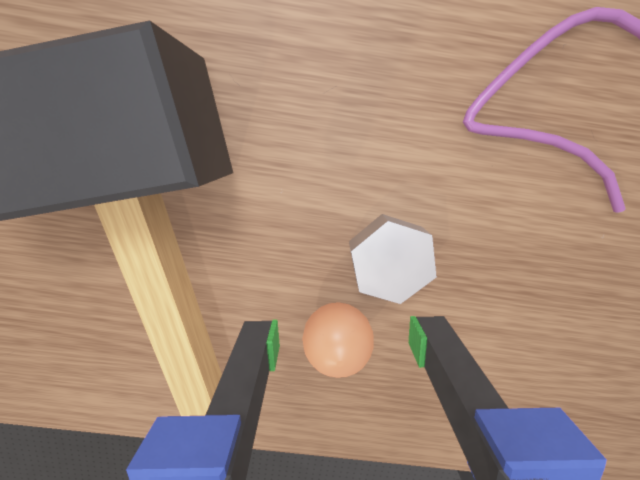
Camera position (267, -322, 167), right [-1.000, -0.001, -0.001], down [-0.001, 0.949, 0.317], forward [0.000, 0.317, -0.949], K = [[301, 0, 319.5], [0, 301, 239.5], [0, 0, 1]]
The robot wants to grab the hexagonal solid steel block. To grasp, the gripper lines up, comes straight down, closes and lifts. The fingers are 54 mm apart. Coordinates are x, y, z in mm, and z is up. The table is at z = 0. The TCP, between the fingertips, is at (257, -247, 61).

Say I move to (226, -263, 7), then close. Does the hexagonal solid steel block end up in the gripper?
Yes.

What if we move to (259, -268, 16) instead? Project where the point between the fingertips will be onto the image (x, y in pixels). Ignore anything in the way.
(336, 246)

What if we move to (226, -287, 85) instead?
(460, 264)

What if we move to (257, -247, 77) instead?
(346, 357)

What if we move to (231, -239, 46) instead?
(398, 325)

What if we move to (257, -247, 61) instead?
(343, 331)

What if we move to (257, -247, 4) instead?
(336, 273)

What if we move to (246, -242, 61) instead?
(371, 339)
